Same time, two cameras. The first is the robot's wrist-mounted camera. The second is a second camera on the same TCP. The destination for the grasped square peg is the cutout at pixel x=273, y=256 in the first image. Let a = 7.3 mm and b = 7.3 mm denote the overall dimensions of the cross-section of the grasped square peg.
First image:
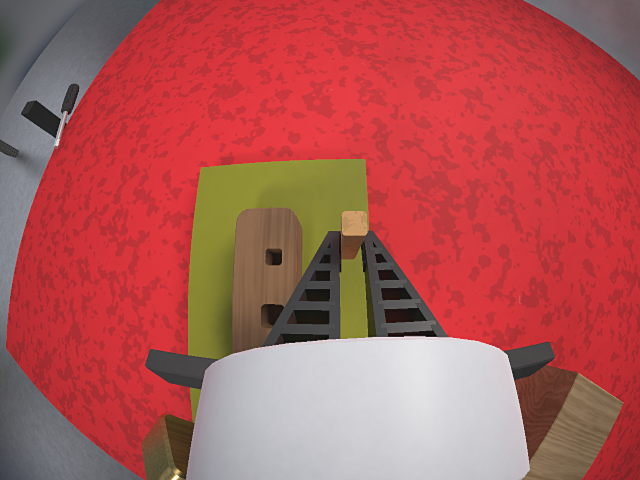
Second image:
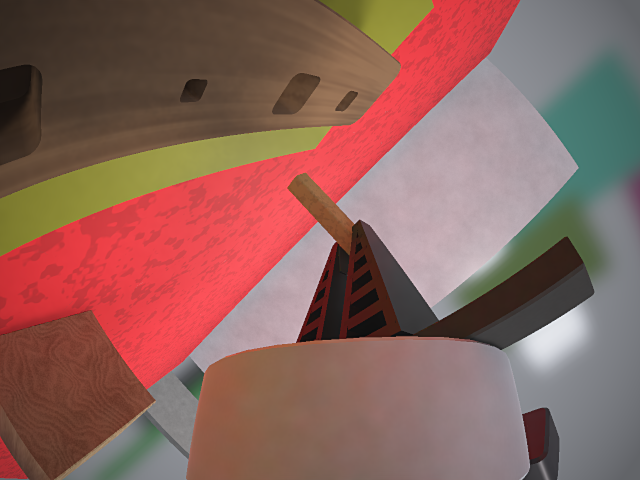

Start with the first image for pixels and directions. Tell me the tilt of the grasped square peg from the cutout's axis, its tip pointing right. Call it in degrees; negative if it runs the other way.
0
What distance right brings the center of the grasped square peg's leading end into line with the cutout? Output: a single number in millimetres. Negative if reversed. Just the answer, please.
-35
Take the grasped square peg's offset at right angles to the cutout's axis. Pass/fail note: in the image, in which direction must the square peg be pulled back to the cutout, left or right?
Left
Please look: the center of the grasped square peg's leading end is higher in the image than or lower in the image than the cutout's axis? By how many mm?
higher, 2 mm
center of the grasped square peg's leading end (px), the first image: [347, 251]
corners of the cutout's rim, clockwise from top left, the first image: [265, 248], [282, 248], [281, 265], [265, 265]
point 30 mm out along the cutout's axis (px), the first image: [256, 245]
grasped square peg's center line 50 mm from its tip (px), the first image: [354, 224]
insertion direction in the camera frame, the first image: [0.06, 0.21, 0.98]
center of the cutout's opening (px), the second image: [346, 101]
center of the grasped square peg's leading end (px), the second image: [296, 180]
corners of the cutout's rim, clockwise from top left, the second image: [349, 90], [359, 92], [344, 111], [333, 110]
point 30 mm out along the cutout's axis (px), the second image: [416, 167]
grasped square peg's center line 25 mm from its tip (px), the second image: [342, 229]
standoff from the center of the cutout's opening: 2 mm
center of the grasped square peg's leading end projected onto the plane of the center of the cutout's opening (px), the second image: [292, 176]
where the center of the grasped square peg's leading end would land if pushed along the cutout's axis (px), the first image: [347, 252]
